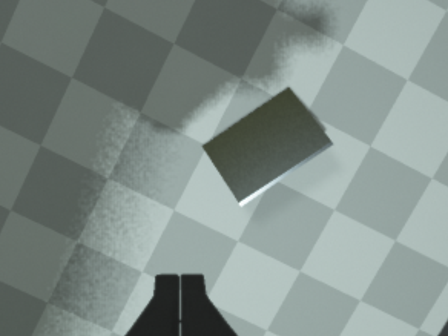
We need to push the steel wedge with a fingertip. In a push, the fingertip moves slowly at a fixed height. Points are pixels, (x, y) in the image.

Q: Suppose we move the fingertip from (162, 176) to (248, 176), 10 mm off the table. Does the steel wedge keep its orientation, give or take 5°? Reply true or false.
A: false
